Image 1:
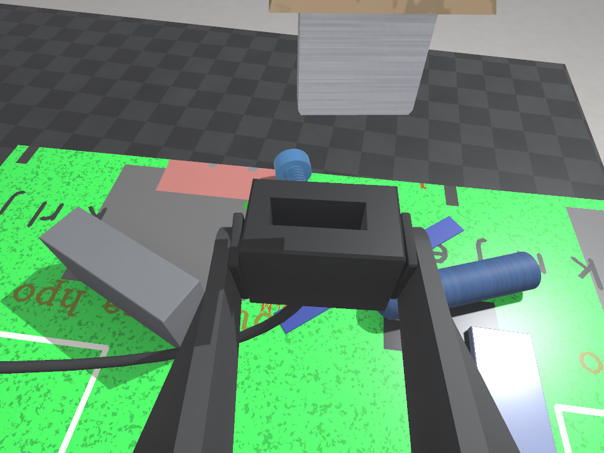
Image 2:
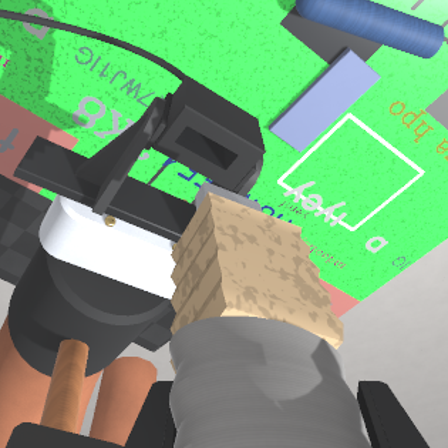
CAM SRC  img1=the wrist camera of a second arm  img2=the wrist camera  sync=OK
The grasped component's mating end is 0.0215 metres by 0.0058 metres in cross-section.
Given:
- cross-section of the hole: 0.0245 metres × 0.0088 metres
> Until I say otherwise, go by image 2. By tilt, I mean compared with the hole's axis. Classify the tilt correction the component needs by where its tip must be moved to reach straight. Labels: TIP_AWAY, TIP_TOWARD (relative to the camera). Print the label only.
TIP_TOWARD
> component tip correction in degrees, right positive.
4
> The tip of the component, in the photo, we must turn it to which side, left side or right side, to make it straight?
right
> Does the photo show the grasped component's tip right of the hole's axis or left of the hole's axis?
right
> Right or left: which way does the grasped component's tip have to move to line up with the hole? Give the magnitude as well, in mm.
6.5 mm left
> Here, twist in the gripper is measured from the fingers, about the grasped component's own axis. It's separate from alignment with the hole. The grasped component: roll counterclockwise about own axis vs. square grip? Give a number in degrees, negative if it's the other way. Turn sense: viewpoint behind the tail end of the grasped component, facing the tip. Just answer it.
-29
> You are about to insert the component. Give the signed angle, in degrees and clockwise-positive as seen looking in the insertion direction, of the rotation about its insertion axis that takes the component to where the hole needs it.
+7°
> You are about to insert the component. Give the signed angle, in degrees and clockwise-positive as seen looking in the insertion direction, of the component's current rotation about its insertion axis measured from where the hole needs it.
-7°
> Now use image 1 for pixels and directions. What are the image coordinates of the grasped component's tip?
(353, 107)
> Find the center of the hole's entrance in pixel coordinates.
(317, 213)
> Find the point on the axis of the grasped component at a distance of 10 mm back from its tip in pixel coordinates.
(360, 55)
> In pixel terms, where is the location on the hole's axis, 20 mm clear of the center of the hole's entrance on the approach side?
(321, 152)
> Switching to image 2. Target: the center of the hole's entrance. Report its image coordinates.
(207, 148)
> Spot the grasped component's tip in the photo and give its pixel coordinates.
(227, 198)
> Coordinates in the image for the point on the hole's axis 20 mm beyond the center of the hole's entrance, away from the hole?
(207, 180)
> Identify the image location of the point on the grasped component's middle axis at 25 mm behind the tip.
(238, 252)
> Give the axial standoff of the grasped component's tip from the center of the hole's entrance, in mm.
28.9
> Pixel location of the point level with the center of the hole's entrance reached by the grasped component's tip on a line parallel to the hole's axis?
(223, 149)
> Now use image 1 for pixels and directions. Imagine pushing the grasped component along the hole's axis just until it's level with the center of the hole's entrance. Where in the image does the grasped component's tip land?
(339, 204)
